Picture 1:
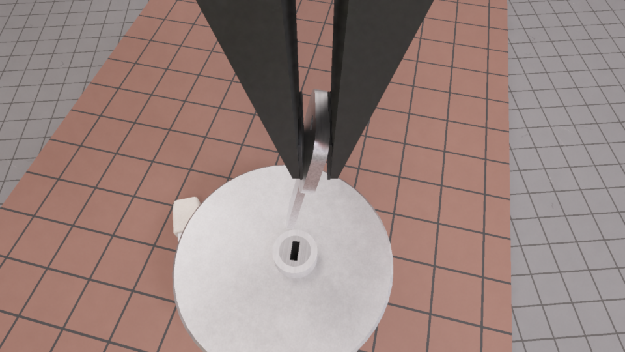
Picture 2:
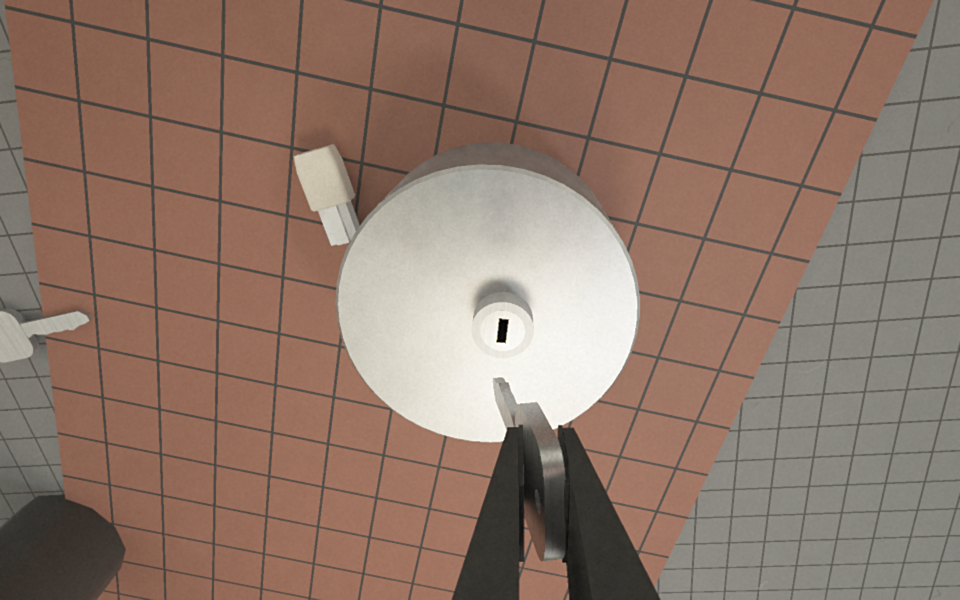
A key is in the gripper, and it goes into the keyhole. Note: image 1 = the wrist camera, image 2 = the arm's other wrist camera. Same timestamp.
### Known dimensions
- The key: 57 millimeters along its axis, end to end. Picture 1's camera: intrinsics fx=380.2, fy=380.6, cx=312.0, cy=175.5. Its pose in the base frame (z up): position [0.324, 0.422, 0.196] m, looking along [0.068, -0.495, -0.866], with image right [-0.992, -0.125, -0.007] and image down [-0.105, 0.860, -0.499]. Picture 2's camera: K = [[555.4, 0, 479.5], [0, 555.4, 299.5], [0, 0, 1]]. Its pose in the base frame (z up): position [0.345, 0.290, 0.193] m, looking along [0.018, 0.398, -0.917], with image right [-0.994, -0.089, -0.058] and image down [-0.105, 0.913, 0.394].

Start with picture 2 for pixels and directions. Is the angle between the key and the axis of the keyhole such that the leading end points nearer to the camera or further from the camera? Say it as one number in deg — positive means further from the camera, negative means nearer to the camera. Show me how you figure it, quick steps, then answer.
Leading end at (497, 381)
50 mm back along its center line: (544, 493)
If it were straight, that would be at (489, 526)
The difference has a component of 30.6 px nearer to the camera
At about 4.26 px/mm, that's 30.6 / 4.26 = 7.2 mm
Its rear end leans asin(7.2 / 50) = 8° that way, so its leading end points further from the camera
=> 8

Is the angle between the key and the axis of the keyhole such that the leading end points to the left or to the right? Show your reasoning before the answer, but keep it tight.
Leading end at (497, 381)
50 mm back along its center line: (544, 493)
If it were straight, that would be at (489, 526)
The difference has a component of 53.2 px to the right
At about 5.54 px/mm, that's 53.2 / 5.54 = 9.6 mm
Its rear end leans asin(9.6 / 50) = 11° that way, so its leading end points to the left
=> left
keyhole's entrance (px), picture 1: (294, 250)
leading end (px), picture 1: (289, 223)
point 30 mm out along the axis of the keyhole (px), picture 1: (291, 224)
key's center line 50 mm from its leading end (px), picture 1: (316, 129)
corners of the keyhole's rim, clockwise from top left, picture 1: (292, 240), (300, 241), (297, 261), (289, 260)
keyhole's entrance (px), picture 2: (502, 330)
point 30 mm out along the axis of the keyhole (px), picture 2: (500, 381)
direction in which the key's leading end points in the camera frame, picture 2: [-0.14, -0.26, 0.96]
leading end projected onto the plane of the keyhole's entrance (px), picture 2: (500, 330)
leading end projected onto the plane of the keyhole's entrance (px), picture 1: (293, 250)
